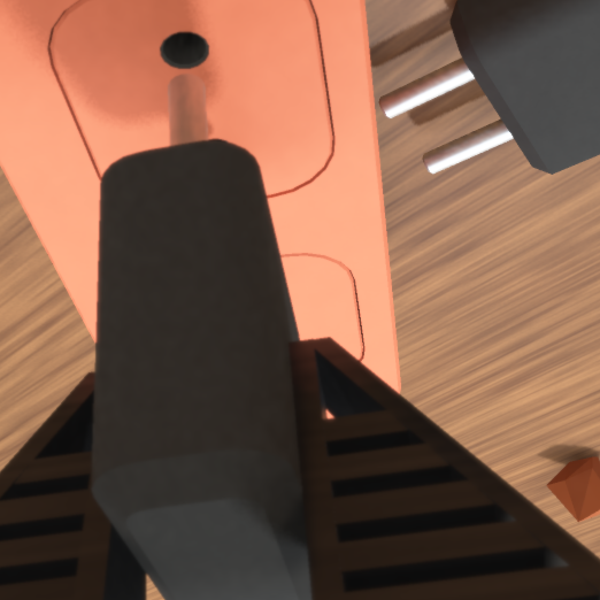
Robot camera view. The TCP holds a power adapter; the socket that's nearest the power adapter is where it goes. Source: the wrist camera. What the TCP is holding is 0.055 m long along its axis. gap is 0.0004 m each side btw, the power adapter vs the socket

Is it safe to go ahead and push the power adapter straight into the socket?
Yes. It's lined up and straight, so push it straight in.
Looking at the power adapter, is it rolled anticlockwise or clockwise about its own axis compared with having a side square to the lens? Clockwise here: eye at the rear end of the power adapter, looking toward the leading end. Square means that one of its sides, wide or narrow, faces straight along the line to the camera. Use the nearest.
Anticlockwise
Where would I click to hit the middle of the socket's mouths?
(200, 105)
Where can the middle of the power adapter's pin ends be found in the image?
(202, 139)
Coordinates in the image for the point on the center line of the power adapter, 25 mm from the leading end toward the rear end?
(212, 305)
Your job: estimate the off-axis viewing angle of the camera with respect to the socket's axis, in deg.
44.3
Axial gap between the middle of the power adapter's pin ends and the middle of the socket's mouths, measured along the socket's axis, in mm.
6 mm
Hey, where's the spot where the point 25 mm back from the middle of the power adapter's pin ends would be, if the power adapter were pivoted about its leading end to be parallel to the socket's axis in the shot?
(212, 306)
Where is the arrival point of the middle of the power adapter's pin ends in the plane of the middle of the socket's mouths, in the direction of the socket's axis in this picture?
(199, 103)
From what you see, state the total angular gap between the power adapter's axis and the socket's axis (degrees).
0.1
